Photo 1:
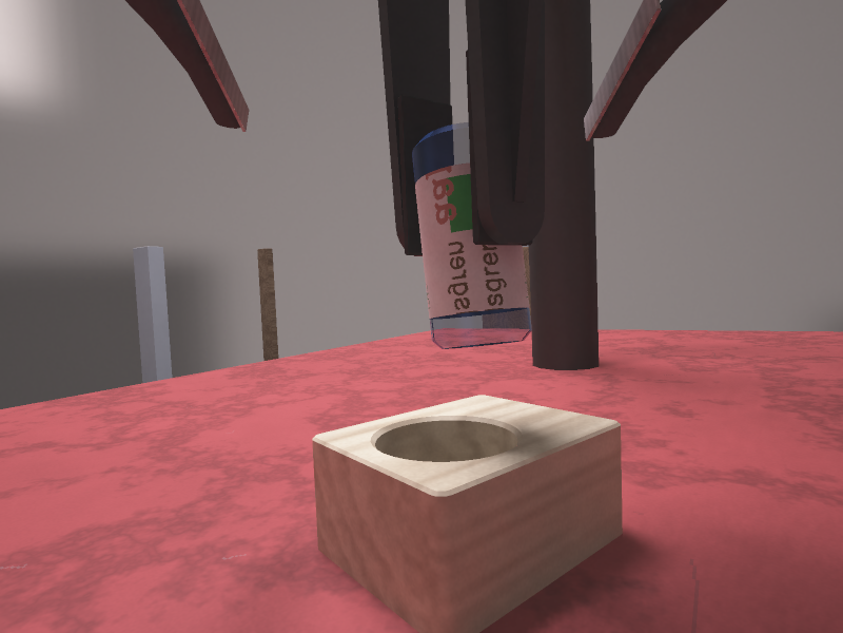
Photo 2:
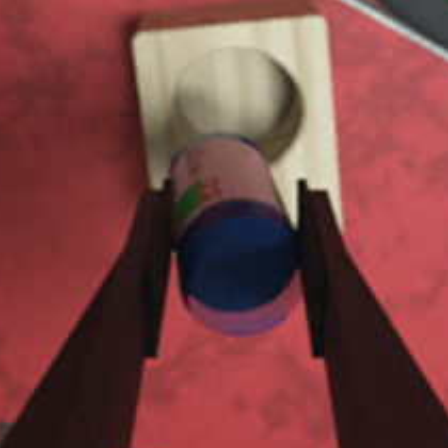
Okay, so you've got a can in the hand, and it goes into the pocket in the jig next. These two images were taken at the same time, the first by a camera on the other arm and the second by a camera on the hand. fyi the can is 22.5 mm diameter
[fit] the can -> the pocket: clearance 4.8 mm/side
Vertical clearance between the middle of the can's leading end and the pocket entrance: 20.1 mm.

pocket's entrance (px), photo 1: (445, 435)
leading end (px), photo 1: (482, 344)
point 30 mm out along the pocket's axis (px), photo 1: (440, 302)
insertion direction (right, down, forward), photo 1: [0.04, 1.00, 0.06]
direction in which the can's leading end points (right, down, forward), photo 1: [0.11, 0.99, -0.05]
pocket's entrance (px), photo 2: (237, 113)
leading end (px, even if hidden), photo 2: (217, 176)
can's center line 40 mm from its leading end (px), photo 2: (240, 262)
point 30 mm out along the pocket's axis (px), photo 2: (237, 158)
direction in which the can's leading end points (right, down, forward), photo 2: [-0.12, -0.22, 0.97]
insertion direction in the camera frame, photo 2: [0.00, -0.22, 0.98]
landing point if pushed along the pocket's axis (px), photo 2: (219, 144)
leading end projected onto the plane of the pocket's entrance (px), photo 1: (485, 432)
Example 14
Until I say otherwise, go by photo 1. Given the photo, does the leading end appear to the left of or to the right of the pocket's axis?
right
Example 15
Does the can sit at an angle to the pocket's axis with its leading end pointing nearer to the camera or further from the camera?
nearer
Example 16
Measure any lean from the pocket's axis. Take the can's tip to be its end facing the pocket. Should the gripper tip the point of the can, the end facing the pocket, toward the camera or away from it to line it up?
Away from it
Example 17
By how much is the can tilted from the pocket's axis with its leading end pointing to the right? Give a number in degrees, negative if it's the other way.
+4
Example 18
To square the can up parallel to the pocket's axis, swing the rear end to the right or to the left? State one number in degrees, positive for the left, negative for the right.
-4
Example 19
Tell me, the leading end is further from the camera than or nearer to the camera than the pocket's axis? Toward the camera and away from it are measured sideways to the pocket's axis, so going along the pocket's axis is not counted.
further
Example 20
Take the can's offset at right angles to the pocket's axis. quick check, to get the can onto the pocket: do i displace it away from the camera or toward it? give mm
toward the camera, 2 mm
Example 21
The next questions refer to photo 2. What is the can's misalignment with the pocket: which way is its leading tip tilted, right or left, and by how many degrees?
Left, 7 degrees
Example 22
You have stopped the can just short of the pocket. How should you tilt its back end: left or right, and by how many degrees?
Left, 7°
